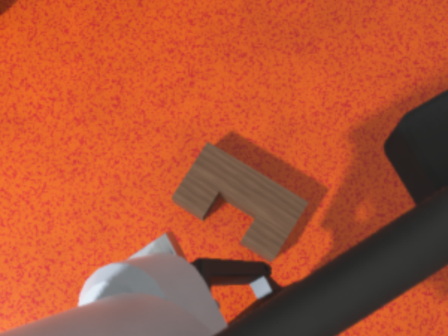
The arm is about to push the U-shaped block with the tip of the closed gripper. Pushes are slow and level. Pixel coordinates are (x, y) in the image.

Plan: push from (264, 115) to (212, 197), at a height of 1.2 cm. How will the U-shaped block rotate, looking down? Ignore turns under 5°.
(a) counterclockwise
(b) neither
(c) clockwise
a
